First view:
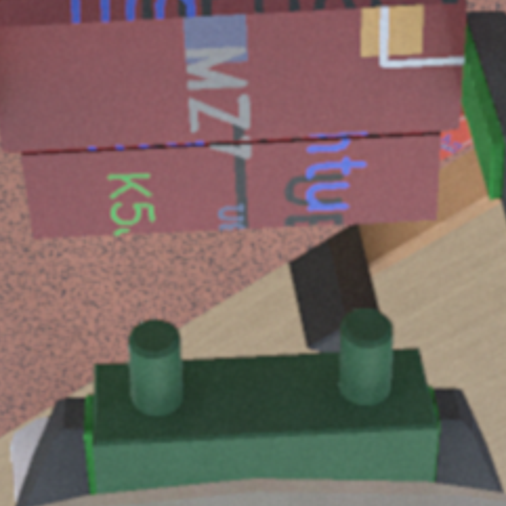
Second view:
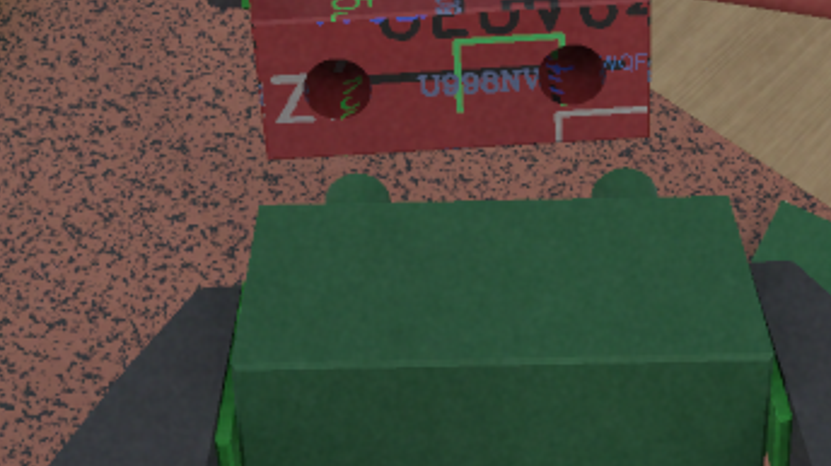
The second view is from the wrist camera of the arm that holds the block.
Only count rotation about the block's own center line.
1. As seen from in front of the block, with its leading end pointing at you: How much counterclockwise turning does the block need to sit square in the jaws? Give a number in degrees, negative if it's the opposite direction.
-1.7
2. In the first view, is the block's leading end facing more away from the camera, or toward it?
Toward
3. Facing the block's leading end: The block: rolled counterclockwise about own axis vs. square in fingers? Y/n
Yes
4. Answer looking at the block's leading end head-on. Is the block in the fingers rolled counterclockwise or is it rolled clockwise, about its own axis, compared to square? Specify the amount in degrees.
1.7 degrees counterclockwise
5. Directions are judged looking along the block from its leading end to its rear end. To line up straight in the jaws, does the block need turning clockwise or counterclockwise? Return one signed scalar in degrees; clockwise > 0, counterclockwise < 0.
+1.7
